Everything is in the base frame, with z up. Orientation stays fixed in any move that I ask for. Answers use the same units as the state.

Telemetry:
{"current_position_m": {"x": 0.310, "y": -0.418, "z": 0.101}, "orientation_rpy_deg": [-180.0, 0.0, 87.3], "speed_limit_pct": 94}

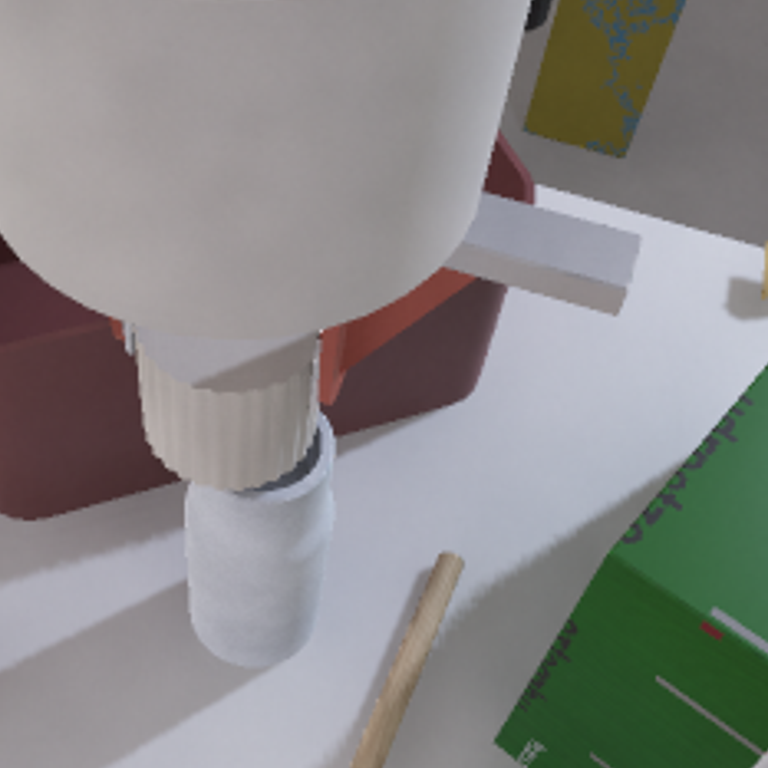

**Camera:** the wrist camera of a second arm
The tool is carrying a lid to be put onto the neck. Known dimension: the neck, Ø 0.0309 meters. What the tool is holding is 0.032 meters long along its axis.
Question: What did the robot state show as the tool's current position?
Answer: {"x": 0.310, "y": -0.418, "z": 0.101}
